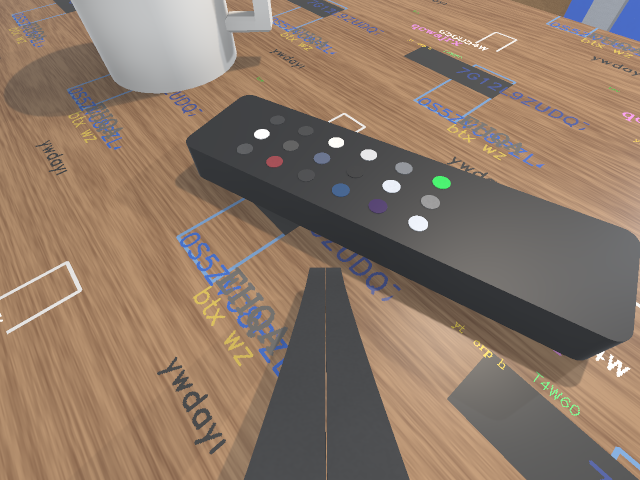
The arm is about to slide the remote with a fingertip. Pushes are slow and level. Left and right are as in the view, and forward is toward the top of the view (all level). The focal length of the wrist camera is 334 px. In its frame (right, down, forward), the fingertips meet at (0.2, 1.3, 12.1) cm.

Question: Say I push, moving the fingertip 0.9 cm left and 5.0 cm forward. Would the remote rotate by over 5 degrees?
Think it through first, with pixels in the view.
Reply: The push goes from (325, 275) to (303, 178).
In the view, it goes mostly up.
The center of mass is at (379, 198). Projected to the push's height, it's at (378, 202).
The push's line passes left of the center of mass.
Pushing up, left of the center of mass, turns it clockwise.
Answer: Yes.

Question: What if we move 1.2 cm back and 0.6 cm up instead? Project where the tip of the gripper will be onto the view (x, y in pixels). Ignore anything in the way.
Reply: (325, 300)

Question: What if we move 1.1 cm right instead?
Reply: (355, 275)
